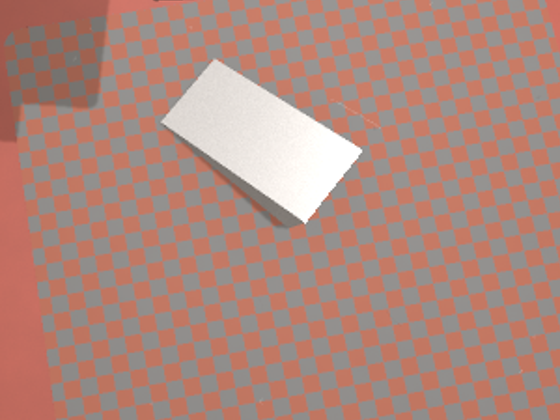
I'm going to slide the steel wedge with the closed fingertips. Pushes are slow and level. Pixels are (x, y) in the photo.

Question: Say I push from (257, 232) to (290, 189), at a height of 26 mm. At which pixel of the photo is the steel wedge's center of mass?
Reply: (273, 153)

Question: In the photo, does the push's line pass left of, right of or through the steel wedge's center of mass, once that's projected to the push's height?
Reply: Right of it

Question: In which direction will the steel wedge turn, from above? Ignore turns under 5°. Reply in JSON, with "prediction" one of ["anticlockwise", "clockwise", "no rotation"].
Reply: {"prediction": "anticlockwise"}
